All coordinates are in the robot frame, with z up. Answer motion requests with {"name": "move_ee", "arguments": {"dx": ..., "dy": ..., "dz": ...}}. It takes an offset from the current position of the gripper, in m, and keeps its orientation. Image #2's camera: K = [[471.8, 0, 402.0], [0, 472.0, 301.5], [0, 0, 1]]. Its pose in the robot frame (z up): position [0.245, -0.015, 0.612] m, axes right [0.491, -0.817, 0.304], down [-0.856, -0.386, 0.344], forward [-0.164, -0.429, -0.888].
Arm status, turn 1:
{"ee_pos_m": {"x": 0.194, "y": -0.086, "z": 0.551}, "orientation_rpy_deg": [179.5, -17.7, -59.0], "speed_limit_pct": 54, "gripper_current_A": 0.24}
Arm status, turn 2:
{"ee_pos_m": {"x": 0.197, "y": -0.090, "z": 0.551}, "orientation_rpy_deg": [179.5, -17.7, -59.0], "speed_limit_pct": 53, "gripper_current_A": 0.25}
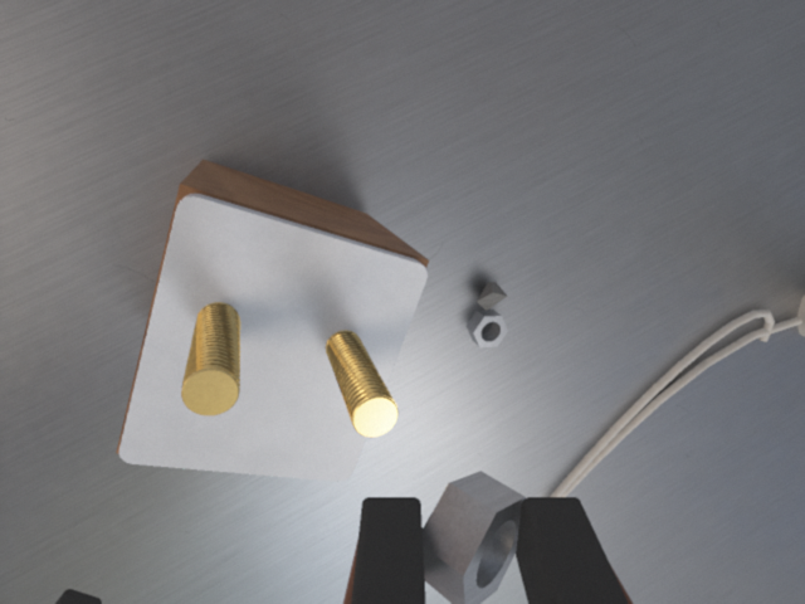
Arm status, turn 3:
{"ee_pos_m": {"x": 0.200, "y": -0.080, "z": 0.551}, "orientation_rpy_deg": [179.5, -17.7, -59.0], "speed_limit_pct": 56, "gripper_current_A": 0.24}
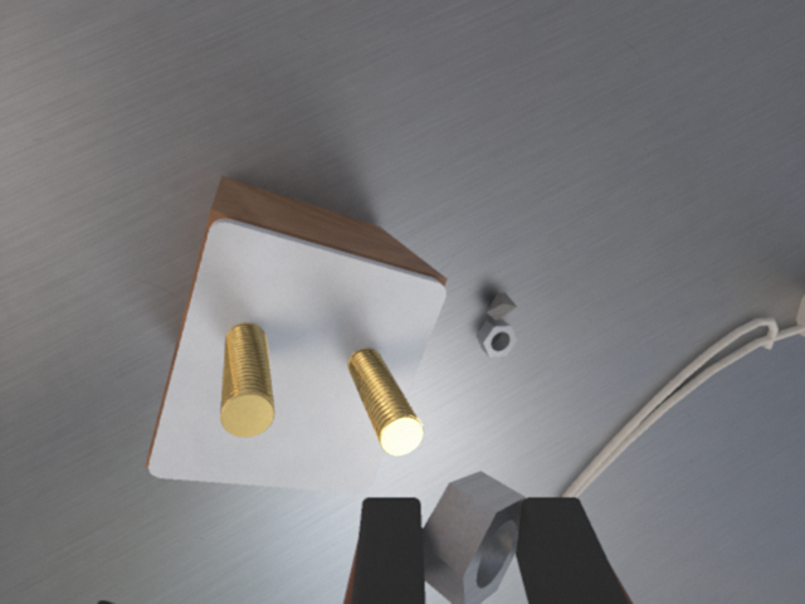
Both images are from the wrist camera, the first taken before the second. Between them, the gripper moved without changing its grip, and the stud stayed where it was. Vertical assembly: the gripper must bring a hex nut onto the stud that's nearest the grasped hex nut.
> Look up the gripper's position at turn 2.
{"x": 0.197, "y": -0.090, "z": 0.551}
